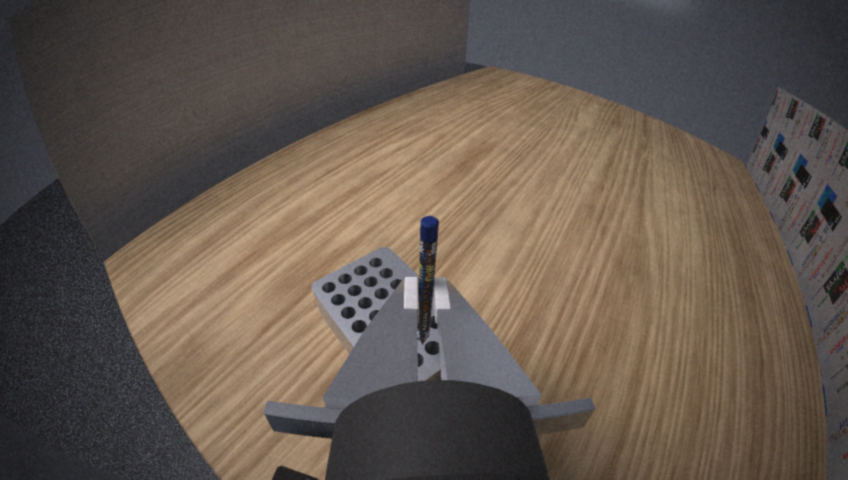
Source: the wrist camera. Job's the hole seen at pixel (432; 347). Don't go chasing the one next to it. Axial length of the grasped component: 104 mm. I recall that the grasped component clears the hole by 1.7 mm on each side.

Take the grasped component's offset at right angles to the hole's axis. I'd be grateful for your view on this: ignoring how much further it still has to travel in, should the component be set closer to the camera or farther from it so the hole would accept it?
farther

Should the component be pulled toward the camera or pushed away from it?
pushed

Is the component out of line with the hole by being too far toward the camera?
Yes

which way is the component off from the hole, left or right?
left
